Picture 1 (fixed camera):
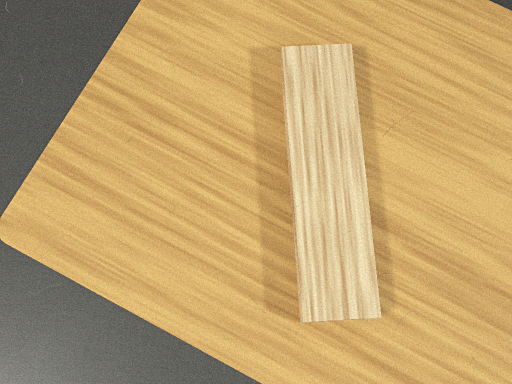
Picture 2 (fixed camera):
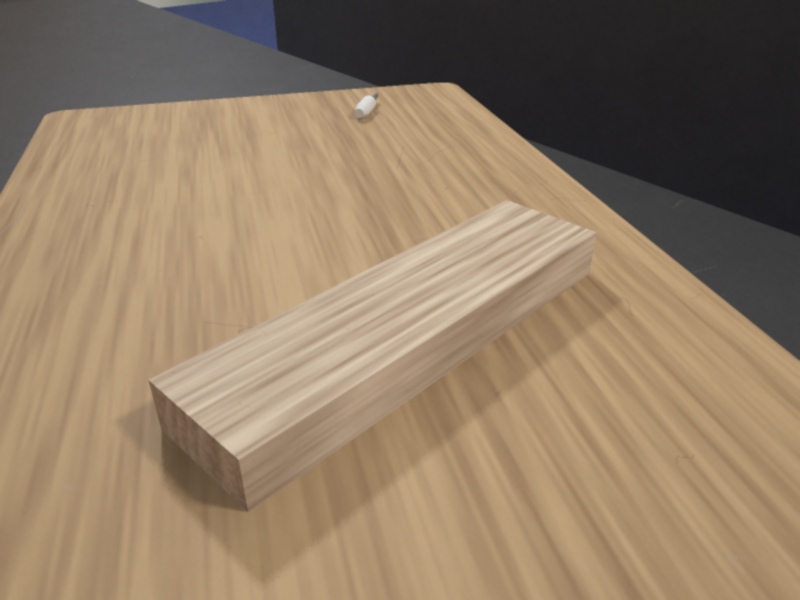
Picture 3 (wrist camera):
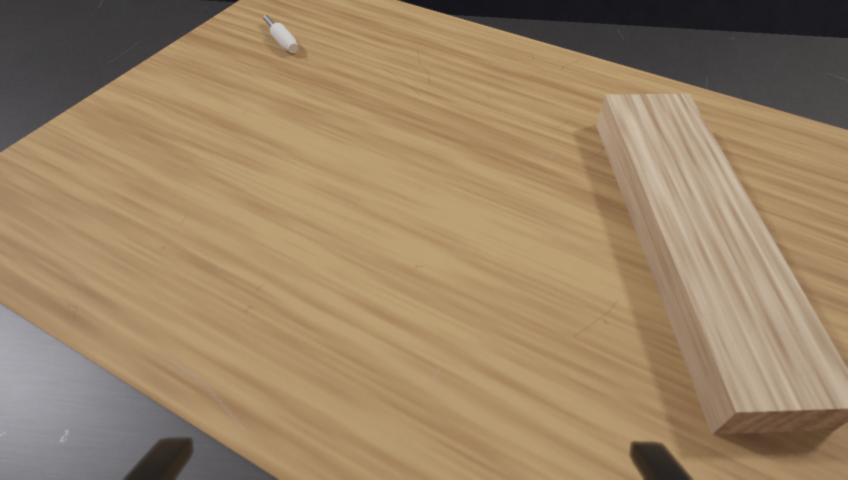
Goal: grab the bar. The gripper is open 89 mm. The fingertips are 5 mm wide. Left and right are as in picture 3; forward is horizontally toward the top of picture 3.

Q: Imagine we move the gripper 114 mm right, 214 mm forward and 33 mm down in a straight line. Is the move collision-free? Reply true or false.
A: true
